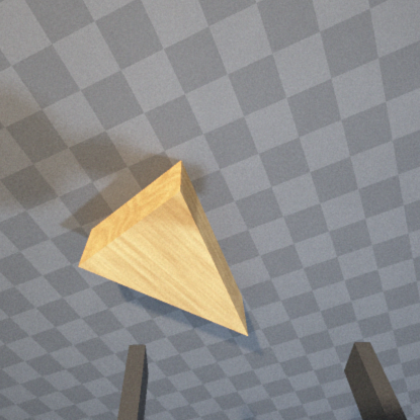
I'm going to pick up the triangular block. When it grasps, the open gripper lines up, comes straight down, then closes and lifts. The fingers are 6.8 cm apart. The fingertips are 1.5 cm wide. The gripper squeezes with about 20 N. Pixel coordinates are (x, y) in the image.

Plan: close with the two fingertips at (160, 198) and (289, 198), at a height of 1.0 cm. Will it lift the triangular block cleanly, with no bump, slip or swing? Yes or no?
No
